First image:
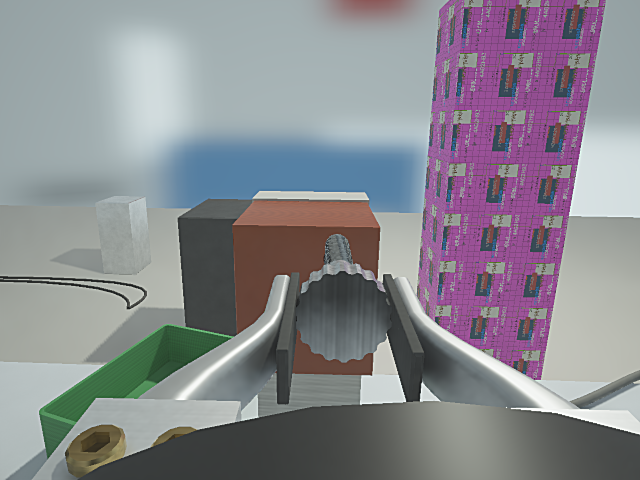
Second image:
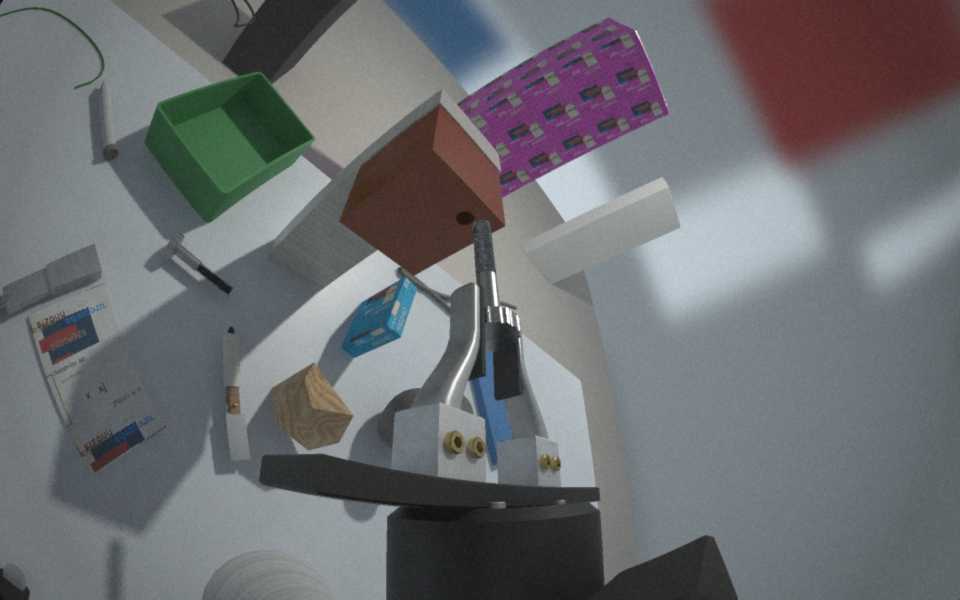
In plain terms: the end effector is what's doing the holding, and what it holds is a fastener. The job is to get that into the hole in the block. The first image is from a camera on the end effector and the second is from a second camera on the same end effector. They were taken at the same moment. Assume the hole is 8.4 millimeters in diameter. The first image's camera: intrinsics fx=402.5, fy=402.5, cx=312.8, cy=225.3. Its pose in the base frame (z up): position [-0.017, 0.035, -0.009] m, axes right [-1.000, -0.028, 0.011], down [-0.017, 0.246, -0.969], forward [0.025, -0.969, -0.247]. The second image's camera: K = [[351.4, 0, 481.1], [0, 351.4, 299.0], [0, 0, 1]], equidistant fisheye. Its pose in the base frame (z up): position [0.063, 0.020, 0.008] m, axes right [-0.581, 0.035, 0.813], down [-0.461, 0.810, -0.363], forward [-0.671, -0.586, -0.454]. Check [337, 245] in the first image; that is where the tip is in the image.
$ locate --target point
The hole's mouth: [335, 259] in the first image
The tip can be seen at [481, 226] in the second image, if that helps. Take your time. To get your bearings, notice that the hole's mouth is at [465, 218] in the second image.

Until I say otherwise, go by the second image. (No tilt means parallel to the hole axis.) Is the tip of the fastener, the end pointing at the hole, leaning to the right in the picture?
No
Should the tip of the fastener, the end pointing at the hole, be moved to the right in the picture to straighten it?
Yes
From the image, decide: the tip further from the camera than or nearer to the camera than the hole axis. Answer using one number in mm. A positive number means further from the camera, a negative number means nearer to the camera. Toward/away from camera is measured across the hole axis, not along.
-4.9
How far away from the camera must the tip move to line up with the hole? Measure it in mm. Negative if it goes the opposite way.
4.9
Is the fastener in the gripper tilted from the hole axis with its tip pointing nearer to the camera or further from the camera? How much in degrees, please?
further, 2°
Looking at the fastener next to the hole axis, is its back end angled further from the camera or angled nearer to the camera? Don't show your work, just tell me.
nearer
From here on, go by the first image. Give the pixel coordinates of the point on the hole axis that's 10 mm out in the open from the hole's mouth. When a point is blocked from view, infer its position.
[335, 268]
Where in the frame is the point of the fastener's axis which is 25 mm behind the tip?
[339, 269]
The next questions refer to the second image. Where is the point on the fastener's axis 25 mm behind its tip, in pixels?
[485, 269]
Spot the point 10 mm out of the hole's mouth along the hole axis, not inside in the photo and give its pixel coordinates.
[465, 233]
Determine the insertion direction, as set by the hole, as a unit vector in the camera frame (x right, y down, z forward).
[-0.03, -0.81, 0.59]
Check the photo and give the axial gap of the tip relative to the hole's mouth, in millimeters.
11.3 mm
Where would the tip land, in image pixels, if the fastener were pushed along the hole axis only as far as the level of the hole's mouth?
[480, 209]
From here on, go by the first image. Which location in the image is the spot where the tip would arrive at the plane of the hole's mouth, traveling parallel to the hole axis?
[336, 236]
